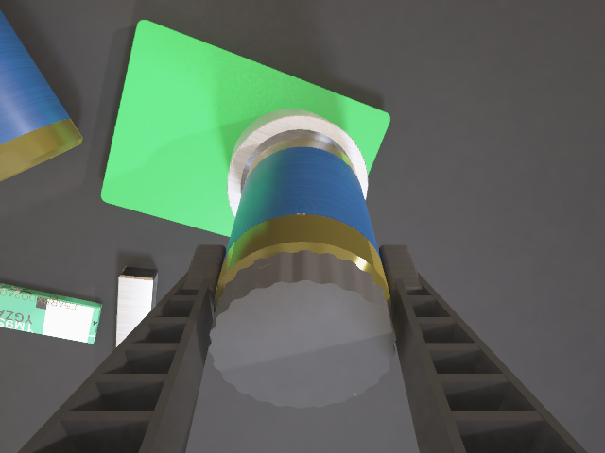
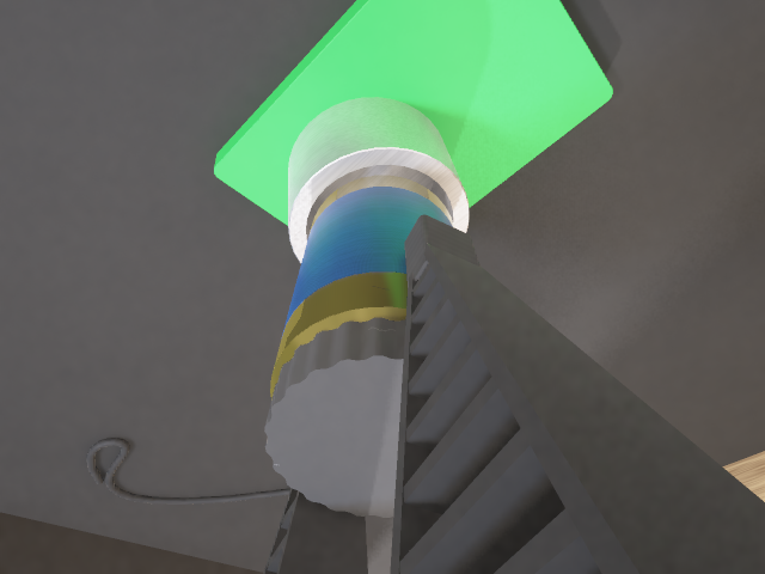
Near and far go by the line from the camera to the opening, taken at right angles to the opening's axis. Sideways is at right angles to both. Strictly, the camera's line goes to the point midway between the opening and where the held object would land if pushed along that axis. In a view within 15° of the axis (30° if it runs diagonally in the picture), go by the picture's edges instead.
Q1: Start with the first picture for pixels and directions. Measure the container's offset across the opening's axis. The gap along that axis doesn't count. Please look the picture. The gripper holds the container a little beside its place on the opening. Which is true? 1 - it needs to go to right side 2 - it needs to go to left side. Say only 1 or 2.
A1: 2
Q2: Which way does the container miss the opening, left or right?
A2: right
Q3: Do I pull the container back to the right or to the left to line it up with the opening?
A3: left
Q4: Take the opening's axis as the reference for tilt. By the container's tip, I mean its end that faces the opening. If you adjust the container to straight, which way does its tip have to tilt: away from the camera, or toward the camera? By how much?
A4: Away from the camera, 8.3 degrees
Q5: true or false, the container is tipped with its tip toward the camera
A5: true
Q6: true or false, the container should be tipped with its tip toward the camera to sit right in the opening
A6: false
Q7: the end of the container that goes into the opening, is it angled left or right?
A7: right
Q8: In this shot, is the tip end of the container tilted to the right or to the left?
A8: It's tilted to the right.
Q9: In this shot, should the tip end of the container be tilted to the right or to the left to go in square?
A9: It should be tilted to the left.
